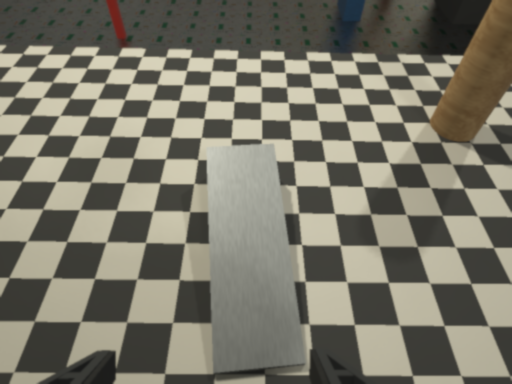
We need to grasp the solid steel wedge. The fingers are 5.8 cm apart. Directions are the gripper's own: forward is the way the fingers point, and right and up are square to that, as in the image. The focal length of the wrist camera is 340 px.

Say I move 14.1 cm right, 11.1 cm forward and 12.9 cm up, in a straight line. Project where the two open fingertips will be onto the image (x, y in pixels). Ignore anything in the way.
[409, 67] and [499, 68]

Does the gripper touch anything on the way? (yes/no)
yes

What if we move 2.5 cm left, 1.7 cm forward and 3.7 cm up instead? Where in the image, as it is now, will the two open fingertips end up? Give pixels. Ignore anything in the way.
[62, 234] and [230, 234]

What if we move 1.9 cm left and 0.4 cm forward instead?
[59, 358] and [246, 357]
